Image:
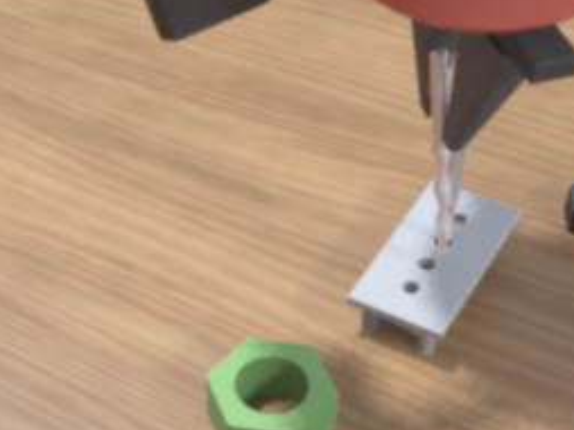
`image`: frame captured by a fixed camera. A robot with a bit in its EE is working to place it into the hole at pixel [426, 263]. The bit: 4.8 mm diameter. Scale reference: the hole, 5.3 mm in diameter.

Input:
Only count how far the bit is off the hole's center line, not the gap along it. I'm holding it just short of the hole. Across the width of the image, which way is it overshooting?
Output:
To the right.

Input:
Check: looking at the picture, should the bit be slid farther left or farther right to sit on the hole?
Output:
Farther left

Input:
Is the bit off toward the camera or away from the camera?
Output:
toward the camera

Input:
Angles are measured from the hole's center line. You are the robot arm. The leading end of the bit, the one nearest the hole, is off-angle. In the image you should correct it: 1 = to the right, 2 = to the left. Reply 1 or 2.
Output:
2

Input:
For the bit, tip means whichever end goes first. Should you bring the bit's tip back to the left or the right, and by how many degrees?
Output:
The left, 9°

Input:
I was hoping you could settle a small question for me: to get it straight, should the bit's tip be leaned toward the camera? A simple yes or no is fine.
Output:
No

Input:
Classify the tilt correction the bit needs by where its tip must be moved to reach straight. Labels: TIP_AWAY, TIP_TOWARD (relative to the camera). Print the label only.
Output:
TIP_AWAY
